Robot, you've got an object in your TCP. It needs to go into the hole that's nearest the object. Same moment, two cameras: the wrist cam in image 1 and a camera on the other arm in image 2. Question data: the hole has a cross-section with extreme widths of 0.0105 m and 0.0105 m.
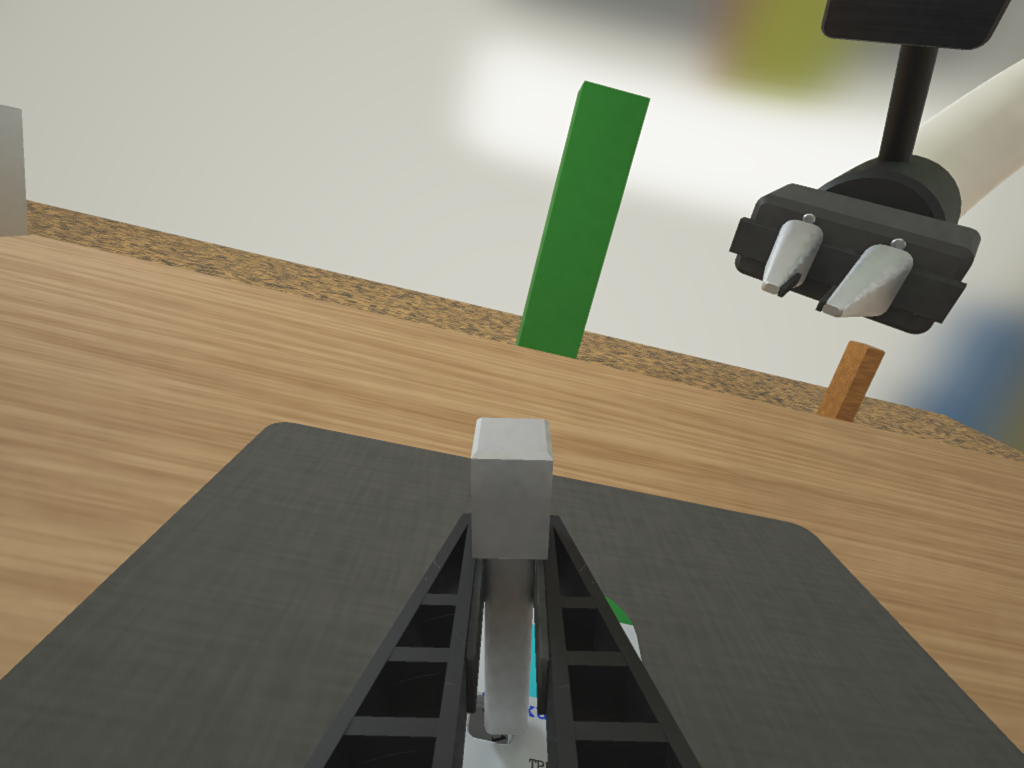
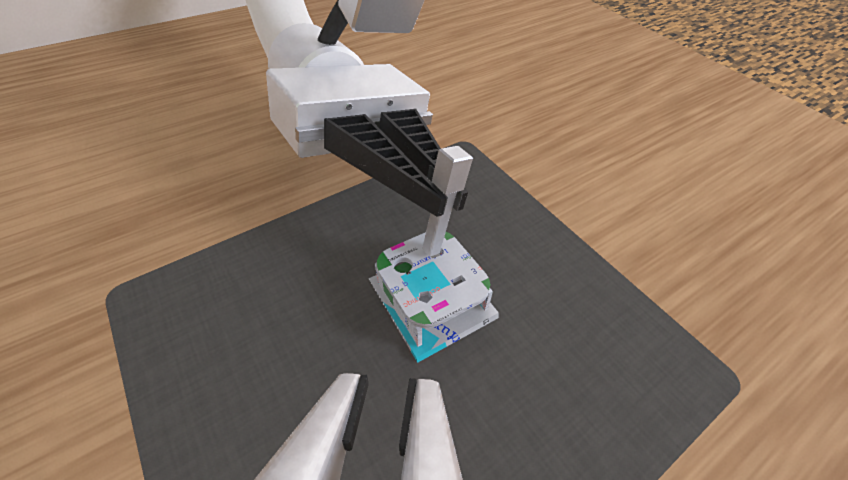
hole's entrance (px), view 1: (491, 717)
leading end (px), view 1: (506, 712)
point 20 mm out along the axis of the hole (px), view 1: (510, 659)
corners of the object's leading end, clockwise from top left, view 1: (486, 692), (527, 693), (527, 735), (484, 734)
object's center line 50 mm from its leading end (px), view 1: (510, 547)
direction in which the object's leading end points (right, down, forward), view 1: [-0.02, 0.92, 0.38]
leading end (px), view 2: (431, 250)
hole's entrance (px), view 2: (434, 250)
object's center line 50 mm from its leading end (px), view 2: (446, 190)
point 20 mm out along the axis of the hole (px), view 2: (435, 231)
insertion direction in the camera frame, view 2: [0.00, 0.65, 0.76]
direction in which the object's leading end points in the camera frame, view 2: [-0.17, 0.73, 0.67]
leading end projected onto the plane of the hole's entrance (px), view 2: (430, 252)
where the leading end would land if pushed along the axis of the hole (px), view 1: (504, 719)
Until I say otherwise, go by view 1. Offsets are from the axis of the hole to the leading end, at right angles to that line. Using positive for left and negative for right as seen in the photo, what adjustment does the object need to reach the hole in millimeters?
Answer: +3.0 mm
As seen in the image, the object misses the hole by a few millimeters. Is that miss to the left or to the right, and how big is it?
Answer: To the right, 3.0 mm
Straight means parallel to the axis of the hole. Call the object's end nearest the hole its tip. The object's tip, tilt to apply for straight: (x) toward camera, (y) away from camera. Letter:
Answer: x
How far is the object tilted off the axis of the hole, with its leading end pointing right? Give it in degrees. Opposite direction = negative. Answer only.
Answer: 11
